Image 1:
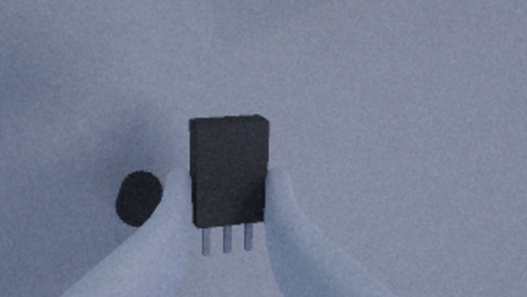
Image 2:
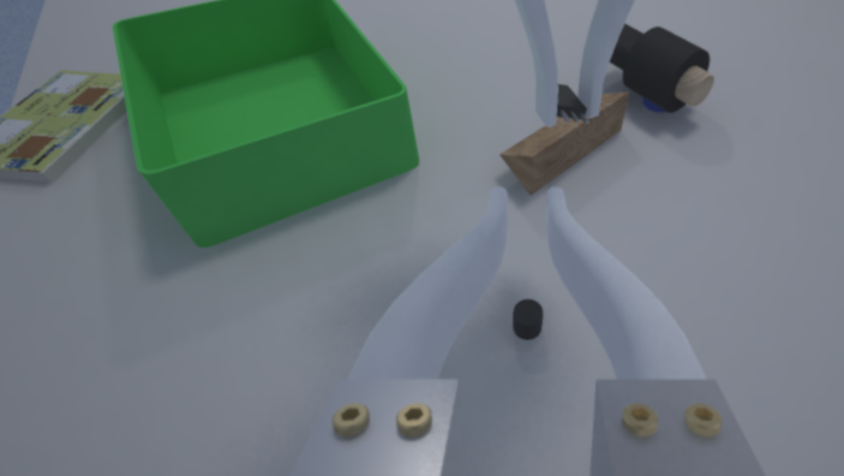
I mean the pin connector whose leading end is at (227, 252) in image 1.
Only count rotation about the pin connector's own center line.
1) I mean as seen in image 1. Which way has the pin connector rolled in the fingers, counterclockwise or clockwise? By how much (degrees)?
counterclockwise, 18°

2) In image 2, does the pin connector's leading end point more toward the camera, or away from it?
toward

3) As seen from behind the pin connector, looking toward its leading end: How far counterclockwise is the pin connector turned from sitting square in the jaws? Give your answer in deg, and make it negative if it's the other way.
18

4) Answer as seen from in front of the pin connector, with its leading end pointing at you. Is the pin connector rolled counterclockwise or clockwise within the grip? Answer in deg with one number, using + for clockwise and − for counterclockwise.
18
